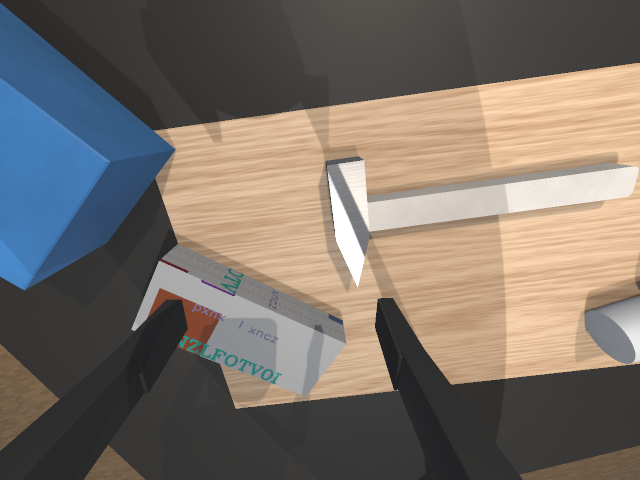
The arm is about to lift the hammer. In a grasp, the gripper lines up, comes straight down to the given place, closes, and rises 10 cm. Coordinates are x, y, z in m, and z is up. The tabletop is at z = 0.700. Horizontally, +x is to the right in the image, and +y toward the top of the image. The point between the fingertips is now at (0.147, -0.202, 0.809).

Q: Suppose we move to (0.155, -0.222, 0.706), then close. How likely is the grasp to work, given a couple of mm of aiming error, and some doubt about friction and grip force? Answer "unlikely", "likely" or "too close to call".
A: unlikely
